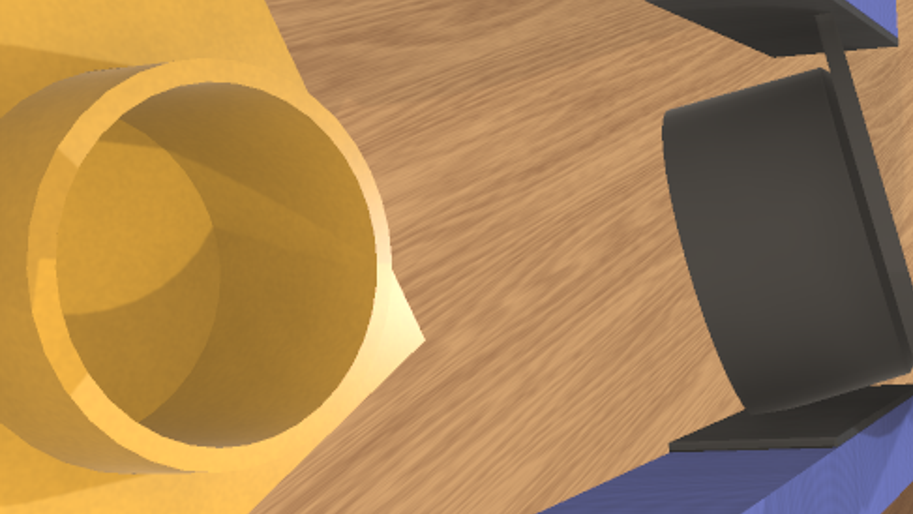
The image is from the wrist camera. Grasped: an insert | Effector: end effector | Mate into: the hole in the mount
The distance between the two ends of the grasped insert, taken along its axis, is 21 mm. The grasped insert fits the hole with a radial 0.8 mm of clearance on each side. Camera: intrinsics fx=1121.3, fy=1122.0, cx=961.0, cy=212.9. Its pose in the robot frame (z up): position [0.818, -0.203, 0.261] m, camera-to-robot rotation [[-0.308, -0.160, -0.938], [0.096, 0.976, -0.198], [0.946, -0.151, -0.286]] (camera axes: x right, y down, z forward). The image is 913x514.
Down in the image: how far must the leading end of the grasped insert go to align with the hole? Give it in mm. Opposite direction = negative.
-3.4
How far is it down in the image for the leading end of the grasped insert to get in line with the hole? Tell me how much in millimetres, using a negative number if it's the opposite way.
-3.4
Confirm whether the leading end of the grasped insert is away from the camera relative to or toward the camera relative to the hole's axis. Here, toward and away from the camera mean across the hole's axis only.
Away
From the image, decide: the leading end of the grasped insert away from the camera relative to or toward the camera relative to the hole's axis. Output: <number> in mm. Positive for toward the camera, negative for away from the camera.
-22.8
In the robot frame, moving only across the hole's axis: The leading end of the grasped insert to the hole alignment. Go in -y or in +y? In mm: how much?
+y, 0.4 mm
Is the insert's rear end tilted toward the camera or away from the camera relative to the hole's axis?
Away
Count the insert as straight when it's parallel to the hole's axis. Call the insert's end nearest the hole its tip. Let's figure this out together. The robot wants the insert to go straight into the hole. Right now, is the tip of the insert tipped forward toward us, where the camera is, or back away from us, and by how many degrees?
Forward toward us, 17 degrees.
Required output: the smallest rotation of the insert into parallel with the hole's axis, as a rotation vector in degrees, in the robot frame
[-15, 15, -2]
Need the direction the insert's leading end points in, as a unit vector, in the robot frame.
[0.31, 0.19, -0.93]
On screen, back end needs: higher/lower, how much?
Lower, 13°
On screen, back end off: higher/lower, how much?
Higher, 13°
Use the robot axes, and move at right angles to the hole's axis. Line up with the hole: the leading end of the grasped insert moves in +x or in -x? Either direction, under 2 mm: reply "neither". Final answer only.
+x
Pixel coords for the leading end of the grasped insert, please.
(717, 263)
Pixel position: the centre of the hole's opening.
(241, 263)
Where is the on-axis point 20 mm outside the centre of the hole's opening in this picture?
(396, 252)
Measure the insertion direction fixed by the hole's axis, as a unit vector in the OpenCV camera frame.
[-0.97, 0.06, 0.24]
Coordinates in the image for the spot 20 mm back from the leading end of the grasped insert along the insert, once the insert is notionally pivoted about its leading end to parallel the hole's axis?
(876, 254)
